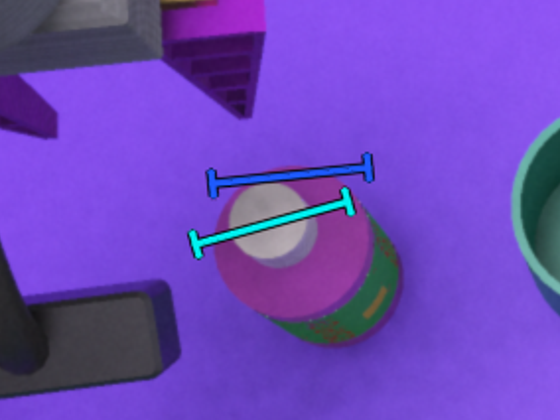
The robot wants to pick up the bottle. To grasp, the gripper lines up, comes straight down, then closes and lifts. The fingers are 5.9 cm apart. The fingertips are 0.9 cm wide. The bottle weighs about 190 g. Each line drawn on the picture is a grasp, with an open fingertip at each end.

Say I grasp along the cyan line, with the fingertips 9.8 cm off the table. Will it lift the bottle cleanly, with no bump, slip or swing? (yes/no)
yes
